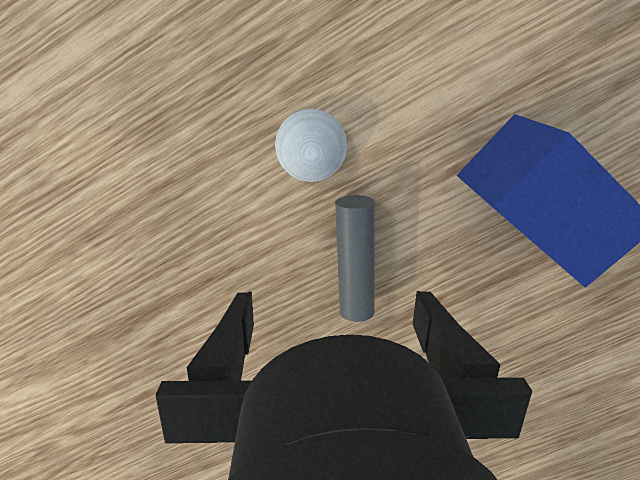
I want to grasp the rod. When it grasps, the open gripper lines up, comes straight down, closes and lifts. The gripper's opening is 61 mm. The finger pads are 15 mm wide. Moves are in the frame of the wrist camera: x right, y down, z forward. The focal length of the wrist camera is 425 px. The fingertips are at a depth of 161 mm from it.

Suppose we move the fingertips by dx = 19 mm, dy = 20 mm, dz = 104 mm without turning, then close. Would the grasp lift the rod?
Yes
